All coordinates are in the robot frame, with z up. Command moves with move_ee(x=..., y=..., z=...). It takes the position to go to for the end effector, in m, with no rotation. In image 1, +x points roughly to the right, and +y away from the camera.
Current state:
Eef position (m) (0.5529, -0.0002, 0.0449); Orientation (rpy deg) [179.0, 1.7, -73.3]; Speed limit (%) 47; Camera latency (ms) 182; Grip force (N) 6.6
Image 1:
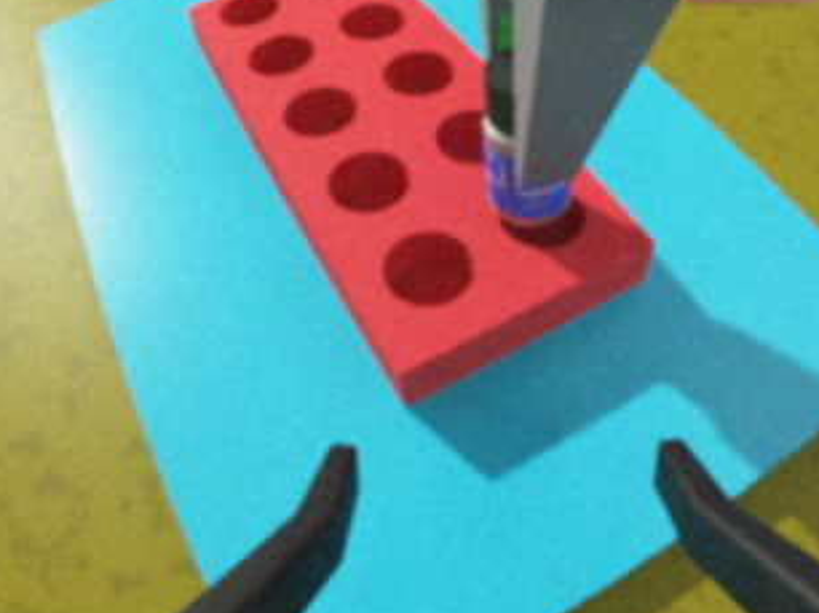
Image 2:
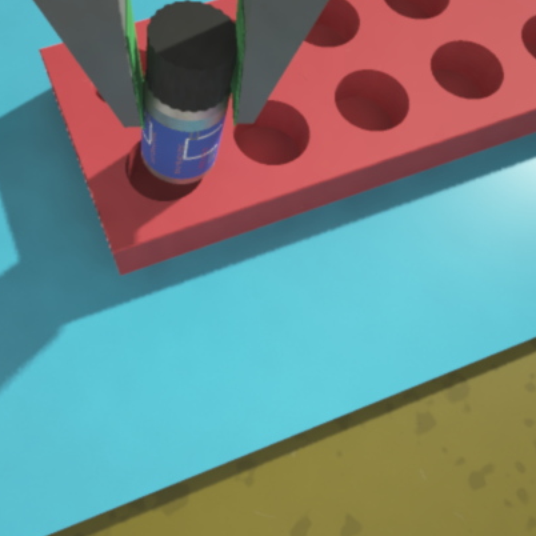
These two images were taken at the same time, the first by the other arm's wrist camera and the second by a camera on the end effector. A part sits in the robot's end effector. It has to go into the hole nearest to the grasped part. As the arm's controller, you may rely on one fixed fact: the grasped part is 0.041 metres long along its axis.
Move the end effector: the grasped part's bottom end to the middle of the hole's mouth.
move_ee(x=0.5561, y=-0.0031, z=0.0438)
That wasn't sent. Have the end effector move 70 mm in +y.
move_ee(x=0.5529, y=0.0698, z=0.0449)
